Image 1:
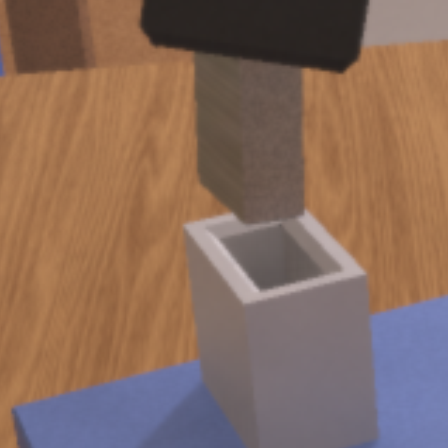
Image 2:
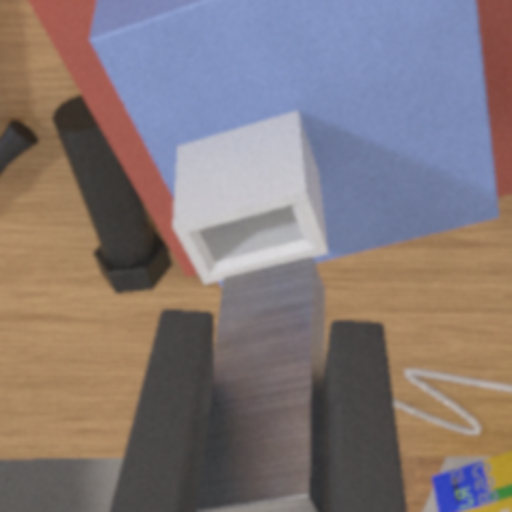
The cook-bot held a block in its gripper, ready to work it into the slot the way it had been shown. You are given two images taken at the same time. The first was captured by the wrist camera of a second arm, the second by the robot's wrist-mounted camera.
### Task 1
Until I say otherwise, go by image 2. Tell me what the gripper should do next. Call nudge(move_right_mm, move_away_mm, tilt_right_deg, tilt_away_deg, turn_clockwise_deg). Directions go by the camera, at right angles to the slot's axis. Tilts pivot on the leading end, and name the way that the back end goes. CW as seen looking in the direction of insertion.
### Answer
nudge(-3.3, -1.9, 4, 4, 2)
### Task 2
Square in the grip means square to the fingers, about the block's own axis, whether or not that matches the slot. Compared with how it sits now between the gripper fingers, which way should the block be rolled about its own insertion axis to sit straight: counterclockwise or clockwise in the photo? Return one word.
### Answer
clockwise
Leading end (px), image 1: (249, 199)
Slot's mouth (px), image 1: (271, 248)
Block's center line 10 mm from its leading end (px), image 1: (247, 110)
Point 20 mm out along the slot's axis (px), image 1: (254, 79)
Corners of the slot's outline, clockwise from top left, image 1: (216, 228), (279, 213), (329, 268), (262, 285)
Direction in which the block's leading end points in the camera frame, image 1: [0.02, 0.93, 0.36]
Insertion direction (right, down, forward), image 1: [0.08, 0.90, 0.44]
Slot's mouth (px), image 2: (252, 240)
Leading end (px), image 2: (274, 281)
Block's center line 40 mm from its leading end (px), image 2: (261, 494)
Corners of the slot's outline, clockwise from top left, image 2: (198, 236), (291, 211), (304, 244), (215, 267)
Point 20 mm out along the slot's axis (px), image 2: (255, 334)
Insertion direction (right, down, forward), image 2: [-0.02, -0.80, 0.60]
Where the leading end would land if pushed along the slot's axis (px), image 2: (272, 247)
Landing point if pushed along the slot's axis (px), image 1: (256, 262)
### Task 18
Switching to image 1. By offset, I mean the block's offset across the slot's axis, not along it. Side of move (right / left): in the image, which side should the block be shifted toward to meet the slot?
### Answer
Right
